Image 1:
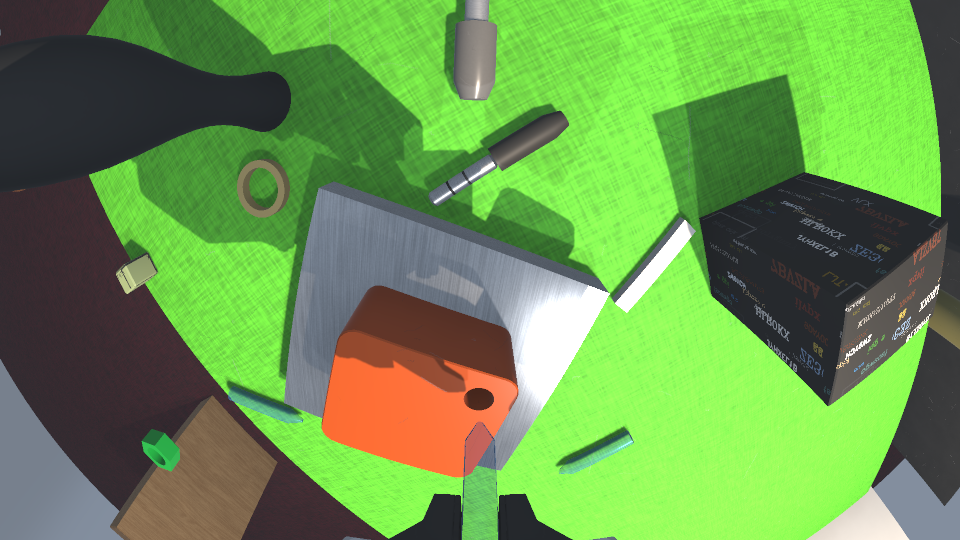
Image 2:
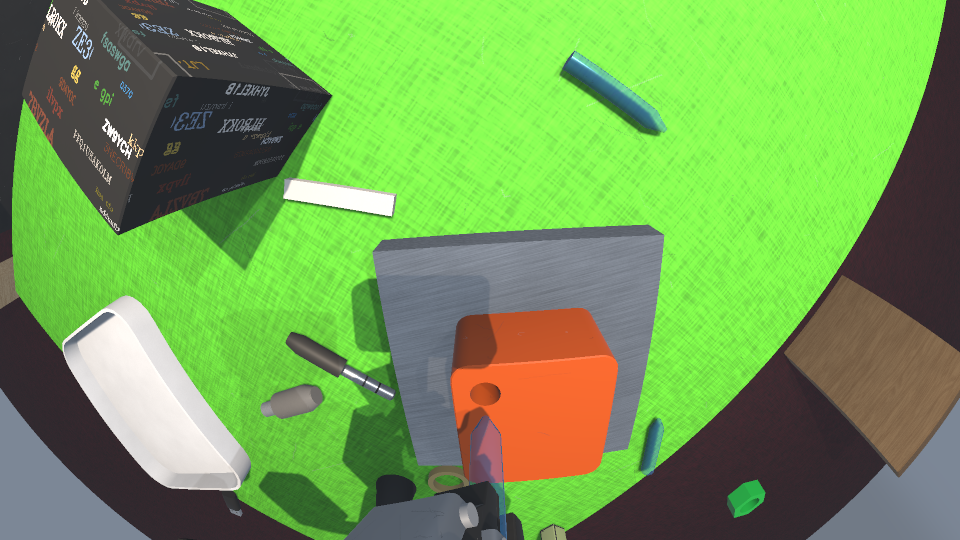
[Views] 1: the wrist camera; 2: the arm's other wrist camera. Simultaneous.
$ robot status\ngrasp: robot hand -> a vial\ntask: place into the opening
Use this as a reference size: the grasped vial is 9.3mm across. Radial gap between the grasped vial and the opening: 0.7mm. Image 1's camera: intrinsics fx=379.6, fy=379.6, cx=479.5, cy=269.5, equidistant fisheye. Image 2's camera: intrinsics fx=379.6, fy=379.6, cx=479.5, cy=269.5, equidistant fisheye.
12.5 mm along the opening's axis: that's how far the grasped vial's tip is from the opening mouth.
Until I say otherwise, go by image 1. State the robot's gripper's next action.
It's lined up and straight, so push it straight in.
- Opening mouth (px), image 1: (478, 399)
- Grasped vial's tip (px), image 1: (479, 424)
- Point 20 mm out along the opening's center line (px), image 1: (478, 440)
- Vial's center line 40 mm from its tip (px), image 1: (479, 529)
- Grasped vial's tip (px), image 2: (485, 418)
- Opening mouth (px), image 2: (485, 394)
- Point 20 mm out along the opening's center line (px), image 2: (486, 435)
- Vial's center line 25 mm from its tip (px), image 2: (486, 479)
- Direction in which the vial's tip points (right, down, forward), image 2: [0.00, -0.36, 0.93]
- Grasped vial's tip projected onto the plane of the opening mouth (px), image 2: (484, 393)
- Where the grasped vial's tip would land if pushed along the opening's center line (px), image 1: (479, 399)

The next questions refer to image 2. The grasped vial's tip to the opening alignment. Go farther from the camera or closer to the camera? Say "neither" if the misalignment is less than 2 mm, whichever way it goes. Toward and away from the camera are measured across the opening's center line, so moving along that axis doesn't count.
neither
